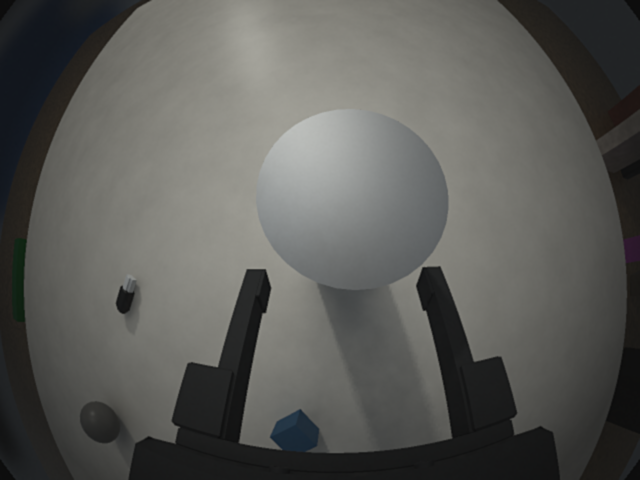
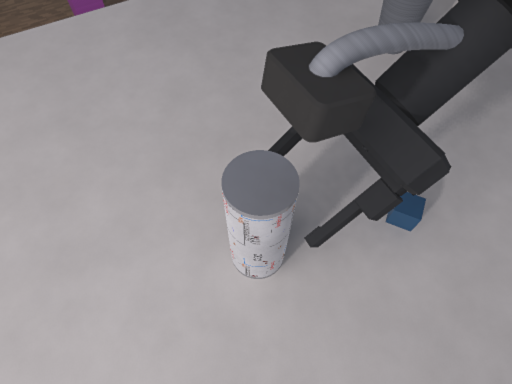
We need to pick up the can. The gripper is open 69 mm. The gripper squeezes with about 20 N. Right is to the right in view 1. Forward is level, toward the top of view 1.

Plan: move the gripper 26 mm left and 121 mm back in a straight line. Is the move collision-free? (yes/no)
yes
